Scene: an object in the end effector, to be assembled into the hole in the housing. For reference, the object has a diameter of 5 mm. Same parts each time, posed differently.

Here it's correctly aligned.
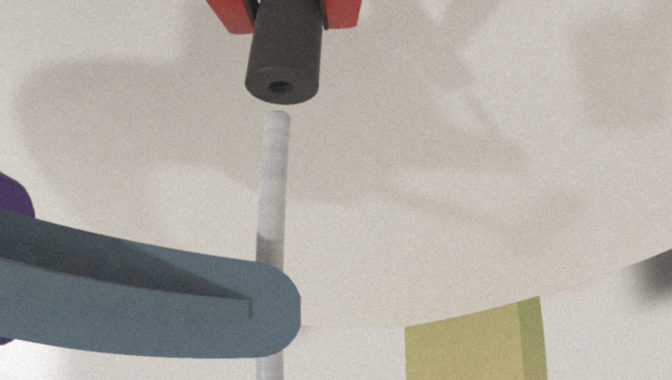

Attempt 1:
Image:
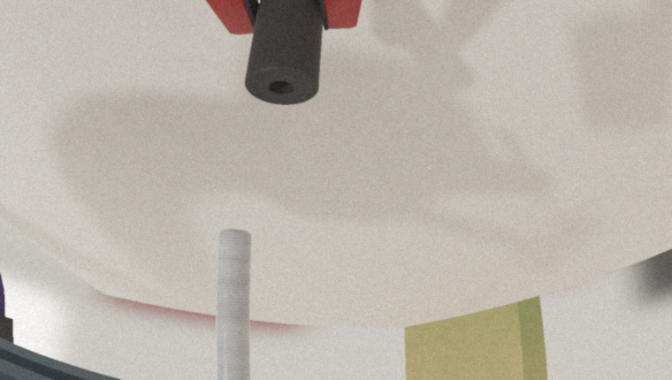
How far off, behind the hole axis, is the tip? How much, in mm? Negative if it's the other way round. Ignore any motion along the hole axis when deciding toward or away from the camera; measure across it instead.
-9.0
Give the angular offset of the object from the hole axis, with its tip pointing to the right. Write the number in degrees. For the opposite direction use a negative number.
0.0
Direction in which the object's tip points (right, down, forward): [-0.01, -0.95, 0.31]
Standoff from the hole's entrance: 29.5 mm

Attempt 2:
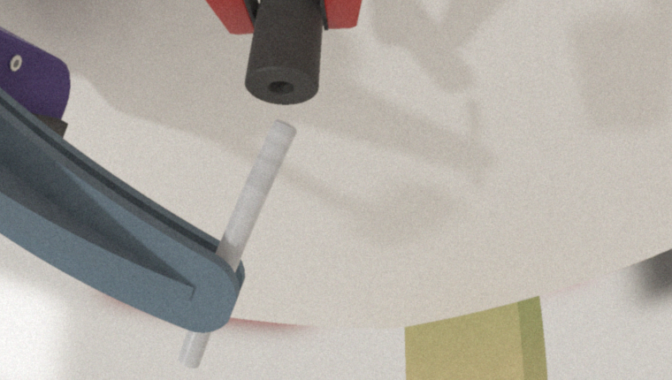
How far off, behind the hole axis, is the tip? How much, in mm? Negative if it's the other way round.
0.1
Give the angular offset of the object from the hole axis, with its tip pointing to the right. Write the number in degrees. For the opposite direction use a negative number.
21.0
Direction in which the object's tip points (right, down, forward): [0.41, -0.91, 0.07]
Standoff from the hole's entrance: 7.5 mm

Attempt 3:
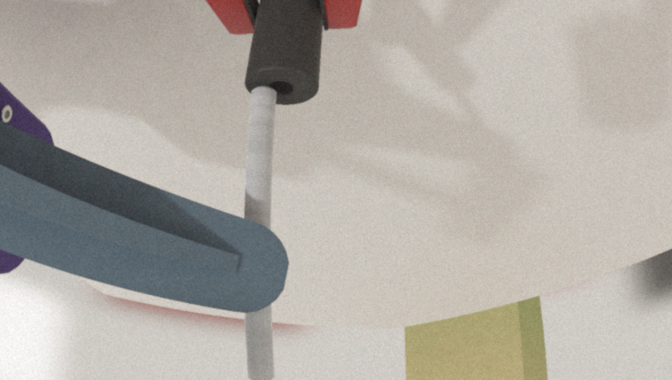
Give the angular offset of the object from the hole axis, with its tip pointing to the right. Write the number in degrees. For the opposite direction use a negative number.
-2.1
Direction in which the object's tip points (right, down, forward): [-0.02, -0.98, 0.21]
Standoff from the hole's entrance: 0.7 mm

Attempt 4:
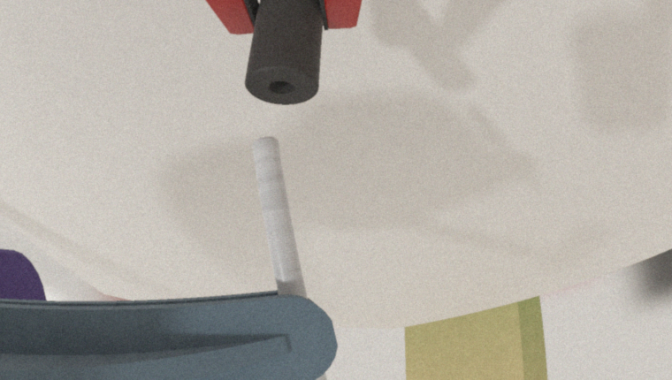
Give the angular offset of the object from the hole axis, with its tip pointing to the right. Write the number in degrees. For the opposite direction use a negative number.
-13.0
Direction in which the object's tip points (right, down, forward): [-0.21, -0.96, 0.18]
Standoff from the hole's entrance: 11.1 mm

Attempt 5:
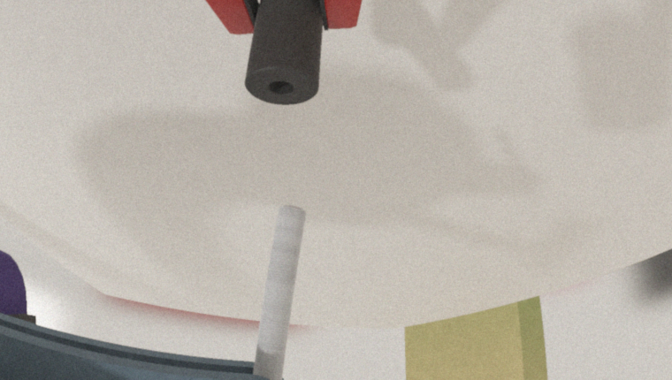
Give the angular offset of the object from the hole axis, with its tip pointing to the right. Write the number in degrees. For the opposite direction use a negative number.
7.9
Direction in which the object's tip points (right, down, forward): [0.12, -0.93, 0.35]
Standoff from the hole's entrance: 23.7 mm

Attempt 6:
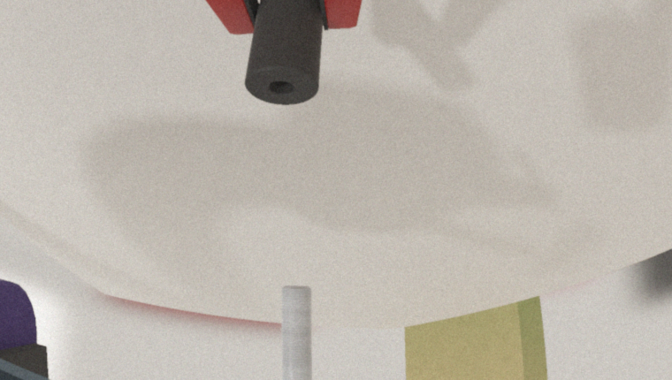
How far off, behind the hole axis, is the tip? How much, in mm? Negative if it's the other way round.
-2.2
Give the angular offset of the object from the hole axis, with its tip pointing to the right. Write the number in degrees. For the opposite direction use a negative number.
0.0
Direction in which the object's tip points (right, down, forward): [-0.01, -0.95, 0.31]
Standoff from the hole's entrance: 37.3 mm
